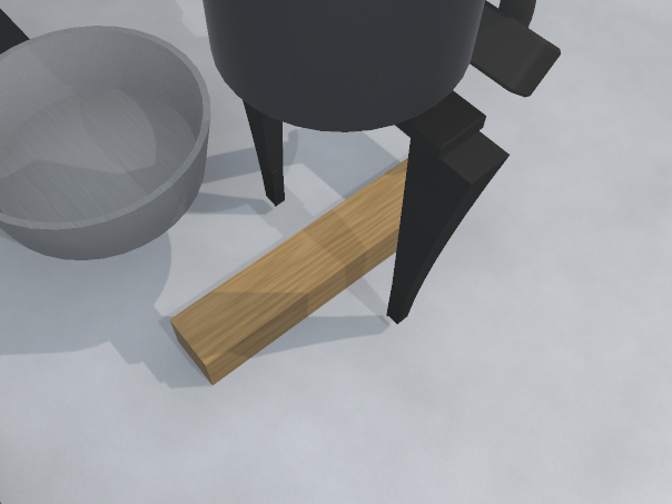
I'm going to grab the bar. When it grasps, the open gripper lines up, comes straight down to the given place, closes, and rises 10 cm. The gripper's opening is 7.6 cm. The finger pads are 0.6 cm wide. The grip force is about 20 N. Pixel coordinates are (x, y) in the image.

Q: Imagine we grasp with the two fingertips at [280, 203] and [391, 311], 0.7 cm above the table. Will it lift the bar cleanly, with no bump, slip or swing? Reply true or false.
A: true
